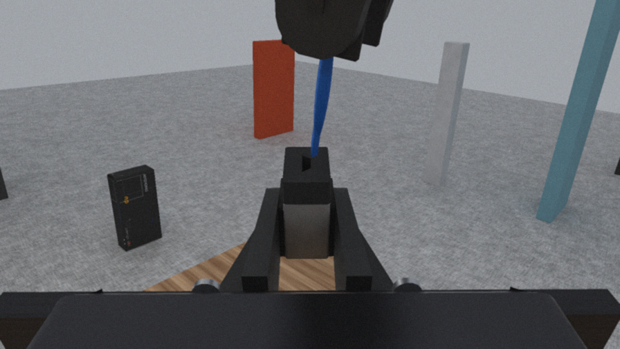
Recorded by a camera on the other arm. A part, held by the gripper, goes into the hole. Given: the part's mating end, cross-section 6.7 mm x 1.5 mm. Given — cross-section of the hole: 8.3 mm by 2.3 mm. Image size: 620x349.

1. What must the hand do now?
Swing the part's back end 6.4° left, pivoting on its tip. Move the part 1.8 mm left and 0.6 mm towards the camera. Then slide it straight in.
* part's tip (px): (314, 151)
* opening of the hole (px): (306, 163)
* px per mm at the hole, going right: 4.0
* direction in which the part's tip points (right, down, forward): [-0.11, 0.84, 0.53]
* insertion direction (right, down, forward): [0.00, 0.85, 0.53]
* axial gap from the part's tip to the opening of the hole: 3.0 mm
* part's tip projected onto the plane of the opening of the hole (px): (314, 162)
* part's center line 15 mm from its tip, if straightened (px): (314, 93)
